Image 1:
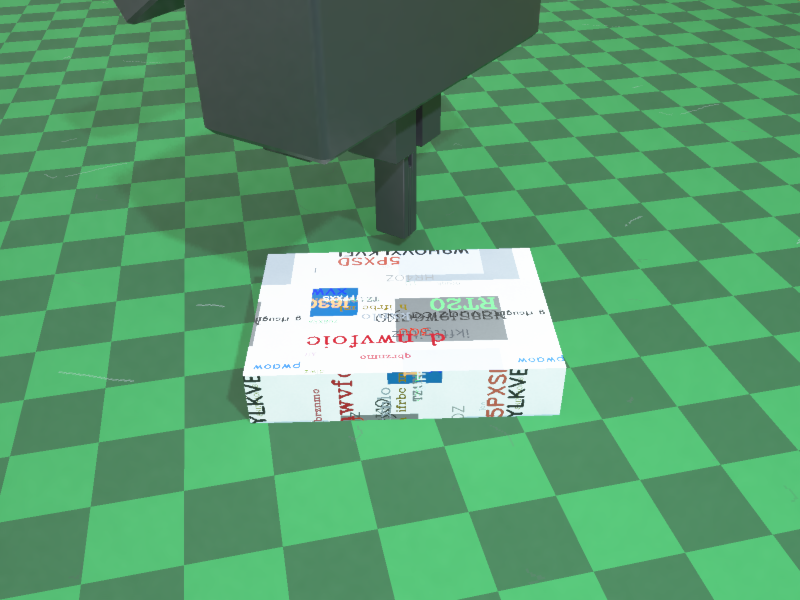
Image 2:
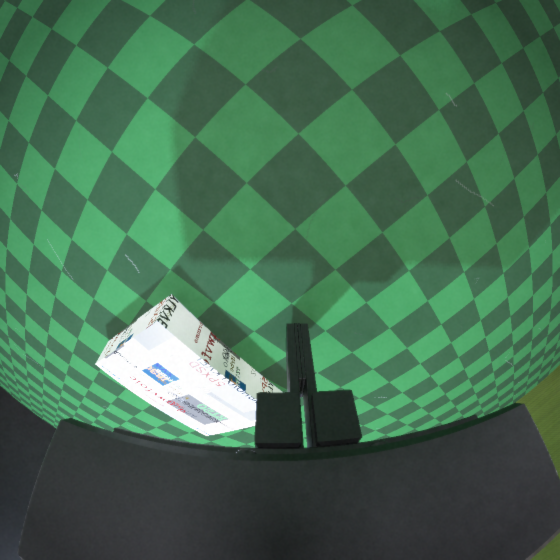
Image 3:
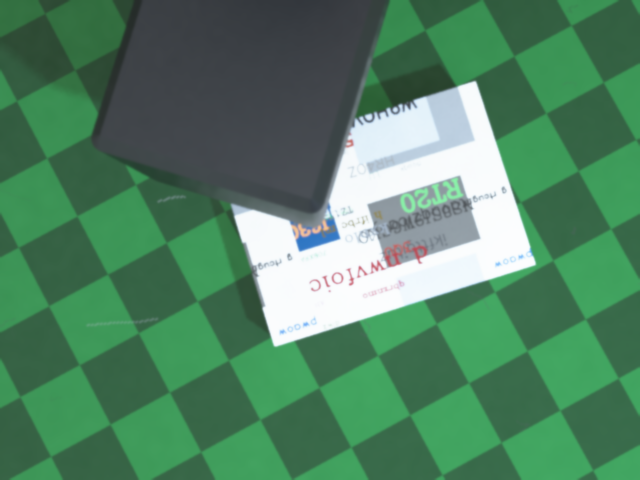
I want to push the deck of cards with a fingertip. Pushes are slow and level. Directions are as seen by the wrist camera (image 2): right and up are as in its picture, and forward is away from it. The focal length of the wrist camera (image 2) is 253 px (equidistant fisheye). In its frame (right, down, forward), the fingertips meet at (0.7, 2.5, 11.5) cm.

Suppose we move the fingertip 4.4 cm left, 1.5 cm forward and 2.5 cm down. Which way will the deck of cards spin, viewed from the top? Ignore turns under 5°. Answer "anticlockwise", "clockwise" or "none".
none
